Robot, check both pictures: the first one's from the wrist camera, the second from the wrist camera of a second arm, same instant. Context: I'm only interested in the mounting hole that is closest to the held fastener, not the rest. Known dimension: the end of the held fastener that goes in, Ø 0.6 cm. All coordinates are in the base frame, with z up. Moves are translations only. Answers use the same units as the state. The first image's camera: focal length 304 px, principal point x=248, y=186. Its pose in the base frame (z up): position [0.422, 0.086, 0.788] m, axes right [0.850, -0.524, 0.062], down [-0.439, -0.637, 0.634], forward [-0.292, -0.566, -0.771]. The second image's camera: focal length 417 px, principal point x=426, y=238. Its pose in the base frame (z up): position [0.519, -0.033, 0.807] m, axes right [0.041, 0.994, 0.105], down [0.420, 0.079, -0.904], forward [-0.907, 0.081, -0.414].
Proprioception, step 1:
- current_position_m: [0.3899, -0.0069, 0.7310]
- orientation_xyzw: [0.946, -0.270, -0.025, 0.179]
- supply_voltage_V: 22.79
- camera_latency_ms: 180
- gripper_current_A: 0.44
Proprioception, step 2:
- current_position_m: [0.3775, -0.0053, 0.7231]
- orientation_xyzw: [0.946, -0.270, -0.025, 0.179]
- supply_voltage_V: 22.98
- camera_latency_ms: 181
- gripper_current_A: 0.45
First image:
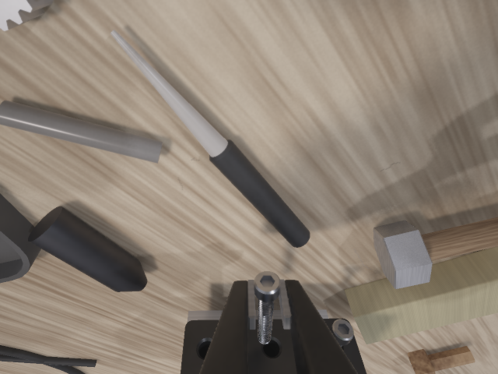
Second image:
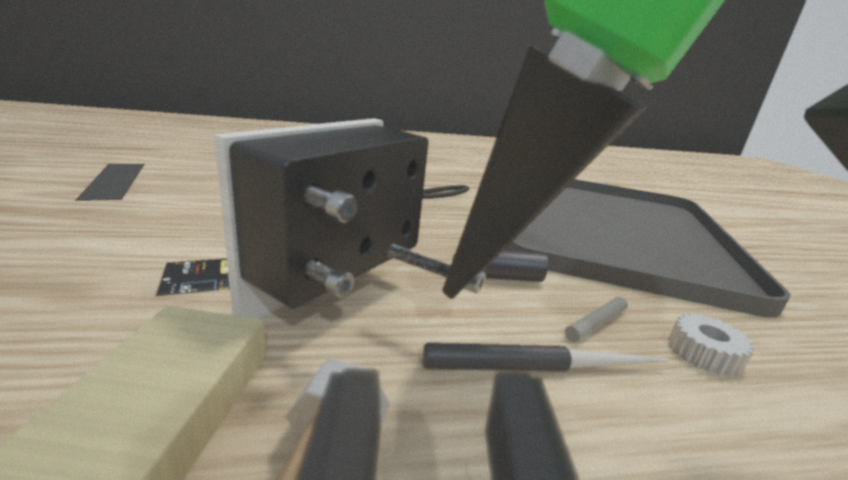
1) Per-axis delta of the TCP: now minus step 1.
[-0.0124, 0.0016, -0.0079]
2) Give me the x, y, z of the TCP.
[0.3775, -0.0053, 0.7231]
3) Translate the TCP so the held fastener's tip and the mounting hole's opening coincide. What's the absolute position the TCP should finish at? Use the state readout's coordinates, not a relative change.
[0.3755, -0.0155, 0.7232]
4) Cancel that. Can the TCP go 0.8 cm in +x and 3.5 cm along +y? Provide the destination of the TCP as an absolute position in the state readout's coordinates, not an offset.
[0.3855, 0.0297, 0.7231]
